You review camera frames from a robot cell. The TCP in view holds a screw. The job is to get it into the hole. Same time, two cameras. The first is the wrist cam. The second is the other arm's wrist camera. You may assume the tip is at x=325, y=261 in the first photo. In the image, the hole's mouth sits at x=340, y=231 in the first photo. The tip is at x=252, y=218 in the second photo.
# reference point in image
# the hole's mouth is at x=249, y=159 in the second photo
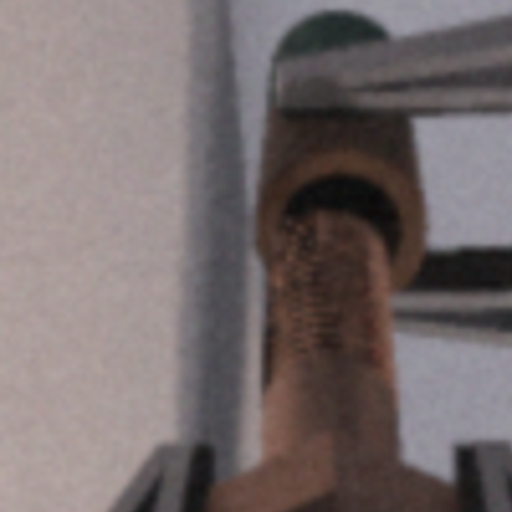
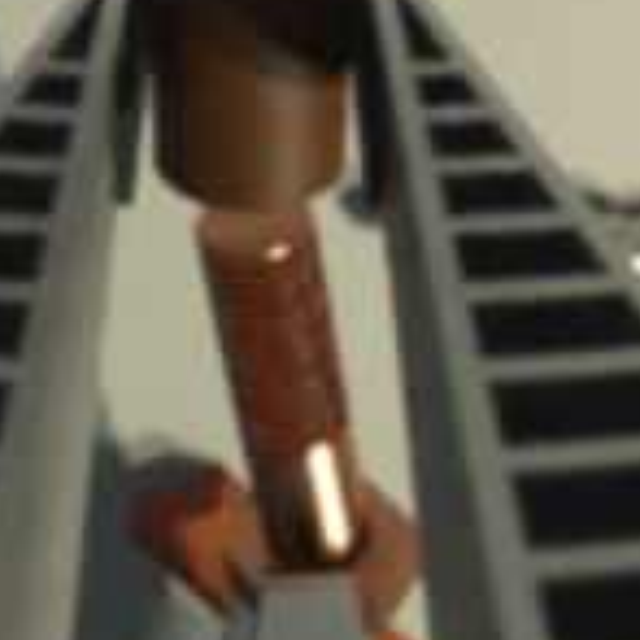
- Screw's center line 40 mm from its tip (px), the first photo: x=331, y=490
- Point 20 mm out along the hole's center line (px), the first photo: x=342, y=299
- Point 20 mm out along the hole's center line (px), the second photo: x=249, y=316
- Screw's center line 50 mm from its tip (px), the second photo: x=321, y=550
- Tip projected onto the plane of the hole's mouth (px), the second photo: x=252, y=150
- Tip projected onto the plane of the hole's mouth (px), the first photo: x=325, y=234
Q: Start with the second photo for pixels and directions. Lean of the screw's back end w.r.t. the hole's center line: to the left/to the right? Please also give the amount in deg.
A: Right, 8.6°
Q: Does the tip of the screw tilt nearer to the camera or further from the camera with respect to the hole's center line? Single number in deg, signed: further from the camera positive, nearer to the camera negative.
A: +0.7
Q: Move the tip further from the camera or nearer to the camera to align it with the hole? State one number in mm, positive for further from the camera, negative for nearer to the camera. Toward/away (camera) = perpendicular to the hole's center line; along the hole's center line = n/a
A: -1.5
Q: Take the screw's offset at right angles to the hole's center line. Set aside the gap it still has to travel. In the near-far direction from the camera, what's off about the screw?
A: It's too far from the camera.
